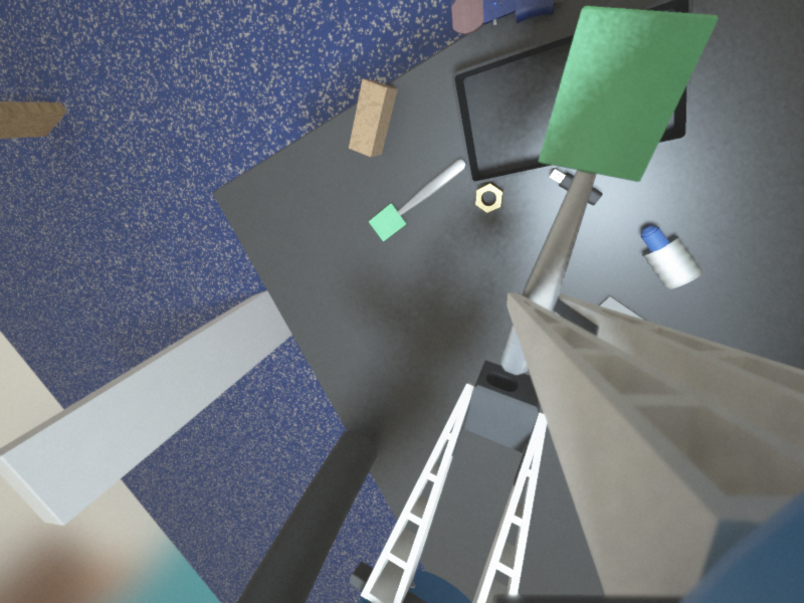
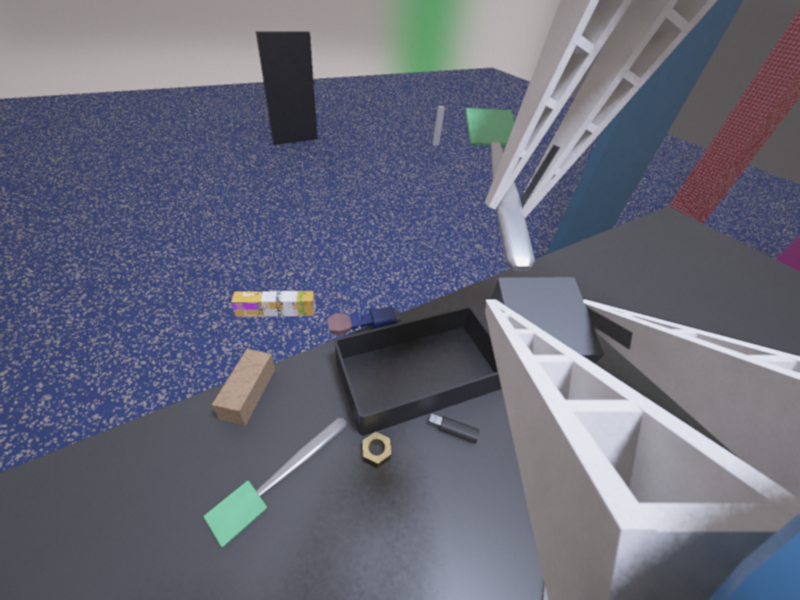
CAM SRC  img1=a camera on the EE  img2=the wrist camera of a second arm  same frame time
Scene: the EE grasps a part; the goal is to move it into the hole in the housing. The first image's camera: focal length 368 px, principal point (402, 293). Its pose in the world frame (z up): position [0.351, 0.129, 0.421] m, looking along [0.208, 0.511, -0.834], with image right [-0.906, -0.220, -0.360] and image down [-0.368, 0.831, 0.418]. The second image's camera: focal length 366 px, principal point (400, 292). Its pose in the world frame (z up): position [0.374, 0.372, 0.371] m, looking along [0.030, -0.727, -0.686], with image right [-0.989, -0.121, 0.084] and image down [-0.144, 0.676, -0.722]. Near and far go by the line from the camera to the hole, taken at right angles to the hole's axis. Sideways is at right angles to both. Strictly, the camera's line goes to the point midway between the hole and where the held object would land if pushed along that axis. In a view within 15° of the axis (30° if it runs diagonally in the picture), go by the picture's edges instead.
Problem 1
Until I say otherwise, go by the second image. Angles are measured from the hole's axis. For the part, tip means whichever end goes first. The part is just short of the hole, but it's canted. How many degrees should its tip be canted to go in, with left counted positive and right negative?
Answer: -3°
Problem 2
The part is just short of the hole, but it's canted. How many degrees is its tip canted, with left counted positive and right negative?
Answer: +3°
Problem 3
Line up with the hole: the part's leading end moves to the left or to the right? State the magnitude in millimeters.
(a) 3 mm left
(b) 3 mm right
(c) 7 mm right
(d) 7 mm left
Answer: a
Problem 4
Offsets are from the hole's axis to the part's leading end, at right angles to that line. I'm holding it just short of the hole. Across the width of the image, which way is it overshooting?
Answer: To the right.
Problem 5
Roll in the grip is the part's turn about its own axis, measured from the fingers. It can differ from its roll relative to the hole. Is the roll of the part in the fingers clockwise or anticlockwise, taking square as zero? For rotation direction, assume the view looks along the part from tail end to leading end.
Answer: clockwise
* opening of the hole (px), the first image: (501, 381)
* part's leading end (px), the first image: (511, 370)
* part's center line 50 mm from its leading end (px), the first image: (542, 288)
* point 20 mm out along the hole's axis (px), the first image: (509, 354)
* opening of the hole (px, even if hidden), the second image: (519, 288)
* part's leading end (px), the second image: (521, 268)
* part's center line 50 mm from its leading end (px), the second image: (506, 195)
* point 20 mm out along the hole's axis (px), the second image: (510, 254)
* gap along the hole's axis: 11 mm
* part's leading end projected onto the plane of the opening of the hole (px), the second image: (526, 287)
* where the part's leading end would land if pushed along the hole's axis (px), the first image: (507, 384)
